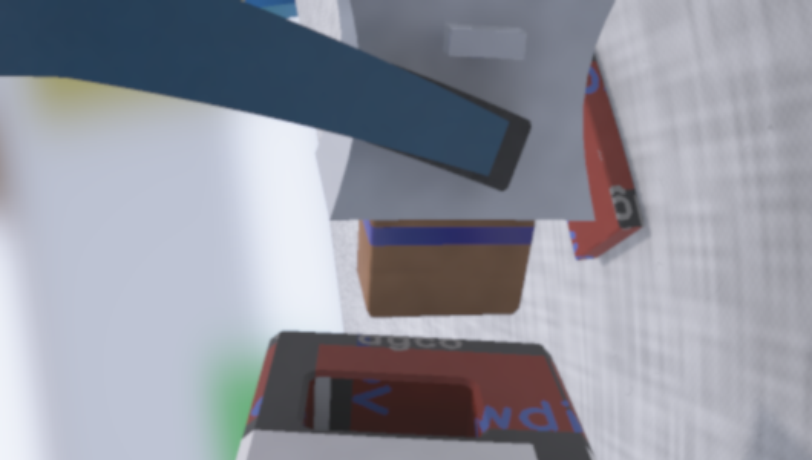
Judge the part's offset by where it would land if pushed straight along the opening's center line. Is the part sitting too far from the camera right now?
Yes
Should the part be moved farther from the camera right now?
No
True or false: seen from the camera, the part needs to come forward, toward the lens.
True
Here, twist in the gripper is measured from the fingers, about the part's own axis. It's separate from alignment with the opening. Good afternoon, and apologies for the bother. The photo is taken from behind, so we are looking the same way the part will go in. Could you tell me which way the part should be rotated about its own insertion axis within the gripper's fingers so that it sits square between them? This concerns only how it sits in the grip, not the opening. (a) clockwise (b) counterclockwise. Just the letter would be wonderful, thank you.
b
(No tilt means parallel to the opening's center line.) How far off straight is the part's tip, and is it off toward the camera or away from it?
9°, away from the camera
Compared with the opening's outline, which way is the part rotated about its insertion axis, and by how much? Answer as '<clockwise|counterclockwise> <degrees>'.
counterclockwise 8
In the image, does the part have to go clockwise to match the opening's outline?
Yes.
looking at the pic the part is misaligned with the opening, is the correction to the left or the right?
to the left
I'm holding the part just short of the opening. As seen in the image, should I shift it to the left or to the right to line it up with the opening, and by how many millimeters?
To the left, 5.7 mm
